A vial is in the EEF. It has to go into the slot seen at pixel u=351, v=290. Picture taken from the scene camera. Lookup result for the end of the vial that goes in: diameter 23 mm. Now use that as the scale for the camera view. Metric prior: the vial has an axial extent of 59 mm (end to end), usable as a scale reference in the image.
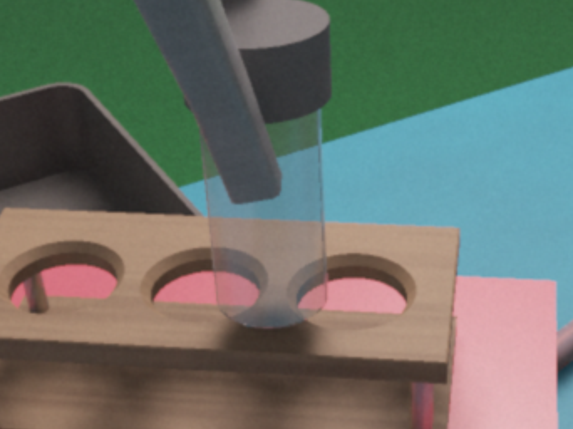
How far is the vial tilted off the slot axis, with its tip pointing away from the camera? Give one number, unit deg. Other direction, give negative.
-5

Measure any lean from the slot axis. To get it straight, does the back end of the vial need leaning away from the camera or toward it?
Toward the camera

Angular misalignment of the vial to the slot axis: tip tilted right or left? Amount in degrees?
0°

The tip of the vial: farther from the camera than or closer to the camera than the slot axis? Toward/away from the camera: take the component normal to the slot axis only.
closer

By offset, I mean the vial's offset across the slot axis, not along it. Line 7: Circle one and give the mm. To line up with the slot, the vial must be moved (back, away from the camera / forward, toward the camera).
Back, away from the camera, 10.8 mm
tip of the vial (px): (272, 301)
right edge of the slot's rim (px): (407, 287)
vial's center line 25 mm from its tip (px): (264, 191)
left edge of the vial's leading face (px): (222, 303)
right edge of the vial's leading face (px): (322, 298)
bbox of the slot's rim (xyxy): [295, 258, 407, 324]
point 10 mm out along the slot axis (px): (350, 251)
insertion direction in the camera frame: [0.03, 0.76, 0.65]
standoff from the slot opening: 0.62 cm
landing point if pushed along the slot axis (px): (274, 325)
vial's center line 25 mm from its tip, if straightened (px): (263, 197)
